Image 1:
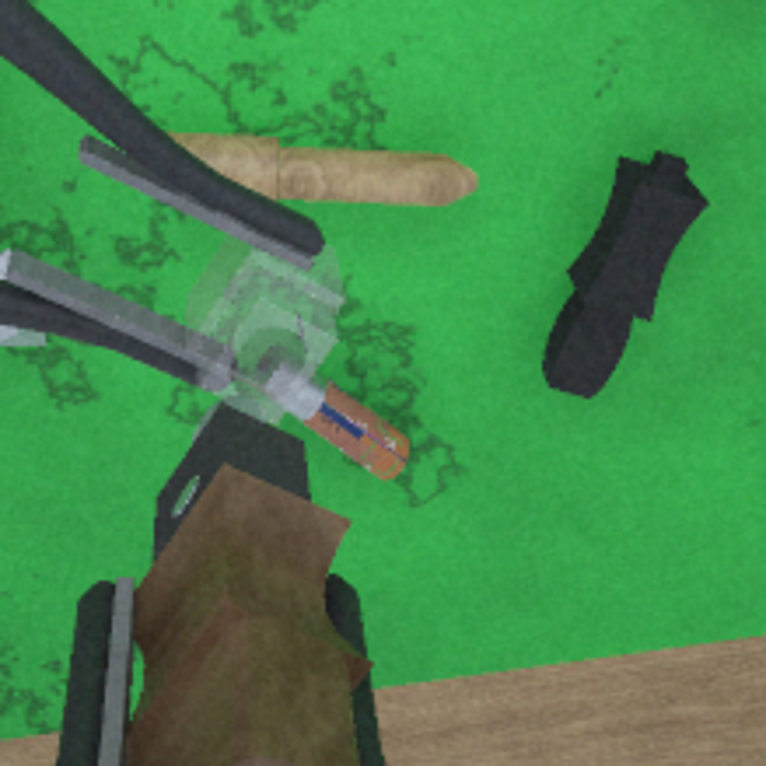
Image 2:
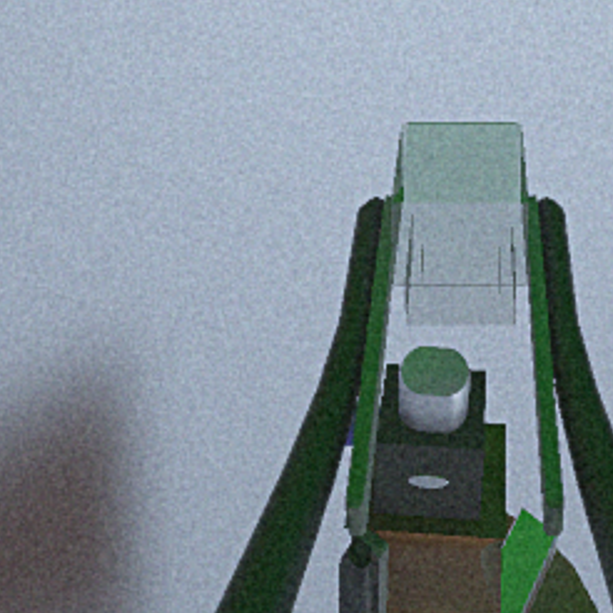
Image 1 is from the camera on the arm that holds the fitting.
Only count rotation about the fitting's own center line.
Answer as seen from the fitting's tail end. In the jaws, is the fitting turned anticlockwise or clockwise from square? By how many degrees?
Clockwise, 31 deg
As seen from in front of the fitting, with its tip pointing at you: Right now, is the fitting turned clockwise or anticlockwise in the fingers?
Anticlockwise
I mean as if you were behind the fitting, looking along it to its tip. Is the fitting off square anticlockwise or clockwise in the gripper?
Clockwise
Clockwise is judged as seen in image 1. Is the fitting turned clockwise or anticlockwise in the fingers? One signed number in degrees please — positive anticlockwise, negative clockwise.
-31
